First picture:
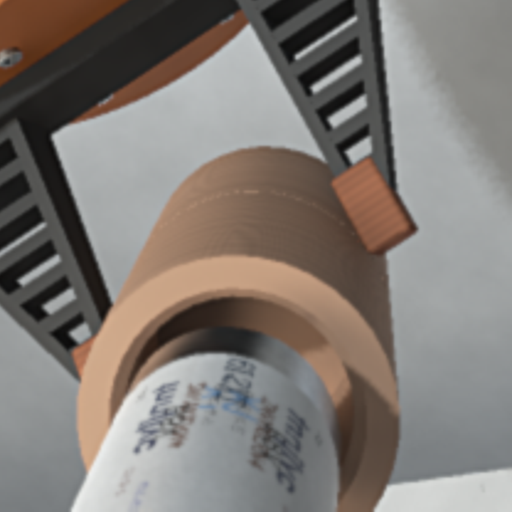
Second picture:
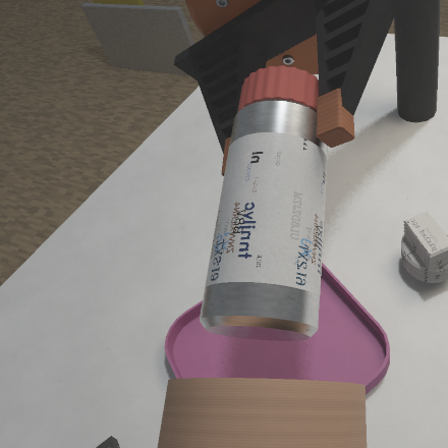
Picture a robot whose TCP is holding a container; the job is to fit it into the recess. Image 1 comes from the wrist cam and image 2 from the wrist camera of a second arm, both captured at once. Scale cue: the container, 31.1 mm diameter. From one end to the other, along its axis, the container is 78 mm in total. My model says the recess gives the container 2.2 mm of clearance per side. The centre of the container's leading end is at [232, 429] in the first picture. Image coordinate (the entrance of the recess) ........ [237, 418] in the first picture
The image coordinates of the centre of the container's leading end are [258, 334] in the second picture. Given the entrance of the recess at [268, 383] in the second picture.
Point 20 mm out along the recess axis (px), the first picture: [221, 499]
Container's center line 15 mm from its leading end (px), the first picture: [214, 495]
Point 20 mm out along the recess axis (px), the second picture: [273, 303]
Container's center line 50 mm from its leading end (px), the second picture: [277, 165]
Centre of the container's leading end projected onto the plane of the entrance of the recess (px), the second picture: [254, 382]
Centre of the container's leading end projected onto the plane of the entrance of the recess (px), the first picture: [240, 388]
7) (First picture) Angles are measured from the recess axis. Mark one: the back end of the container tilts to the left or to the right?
left
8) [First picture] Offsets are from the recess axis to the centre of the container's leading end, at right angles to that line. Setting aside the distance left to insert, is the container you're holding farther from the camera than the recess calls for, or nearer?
Nearer
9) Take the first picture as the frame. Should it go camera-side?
No.
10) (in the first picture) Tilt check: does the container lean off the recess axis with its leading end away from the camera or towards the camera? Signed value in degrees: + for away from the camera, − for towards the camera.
-1
